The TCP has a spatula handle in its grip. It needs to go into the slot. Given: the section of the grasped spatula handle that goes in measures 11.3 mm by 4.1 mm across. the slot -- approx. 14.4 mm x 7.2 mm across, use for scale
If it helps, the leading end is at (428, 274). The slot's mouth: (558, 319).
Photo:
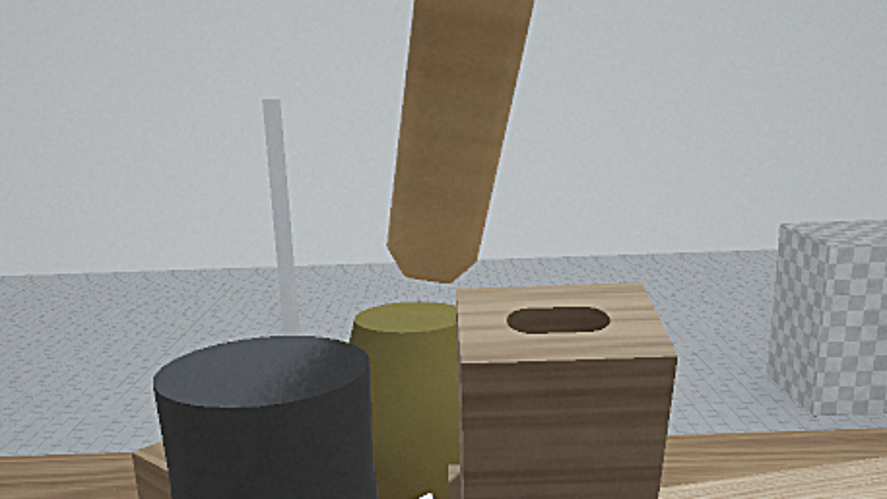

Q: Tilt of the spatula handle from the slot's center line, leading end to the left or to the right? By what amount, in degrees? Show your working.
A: Leading end at (428, 274)
30 mm back along its center line: (465, 53)
If it were straight, that would be at (418, 24)
The difference has a component of 51.4 px to the right
At about 9.68 px/mm, that's 51.4 / 9.68 = 5.3 mm
Its rear end leans asin(5.3 / 30) = 10° that way, so its leading end points to the left
Answer: left, 10°

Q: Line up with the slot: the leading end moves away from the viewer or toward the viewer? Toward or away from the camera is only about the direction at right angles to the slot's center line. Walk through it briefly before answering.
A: Leading end at (428, 274), slot at (558, 319)
Gap along the axis ≈ 11.4 mm
Pushed straight in, it lands at (431, 351)
Its miss has a component of 32.4 px toward the viewer
Scale that way ≈ 3.8 px/mm
Offset = 32.4 / 3.8 = 8.5 mm
Answer: away

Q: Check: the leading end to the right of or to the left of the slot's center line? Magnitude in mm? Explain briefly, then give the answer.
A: Leading end at (428, 274), slot at (558, 319)
Gap along the axis ≈ 11.4 mm
Pushed straight in, it lands at (431, 351)
Its miss has a component of 126.3 px to the left
Scale that way ≈ 7.37 px/mm
Offset = 126.3 / 7.37 = 17.1 mm
Answer: left, 17.1 mm

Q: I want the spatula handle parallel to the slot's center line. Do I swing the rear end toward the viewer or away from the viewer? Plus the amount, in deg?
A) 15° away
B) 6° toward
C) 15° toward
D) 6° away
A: A

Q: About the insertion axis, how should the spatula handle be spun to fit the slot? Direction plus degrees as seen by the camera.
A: CCW 5°

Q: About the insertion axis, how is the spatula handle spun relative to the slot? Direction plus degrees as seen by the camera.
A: CW 5°

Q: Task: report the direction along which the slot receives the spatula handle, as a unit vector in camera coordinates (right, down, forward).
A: [0.03, 0.86, 0.50]

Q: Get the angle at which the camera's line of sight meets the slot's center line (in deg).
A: 60°

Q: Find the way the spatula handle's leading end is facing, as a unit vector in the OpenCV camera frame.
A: [-0.13, 0.69, 0.72]

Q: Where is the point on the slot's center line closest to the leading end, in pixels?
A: (561, 245)
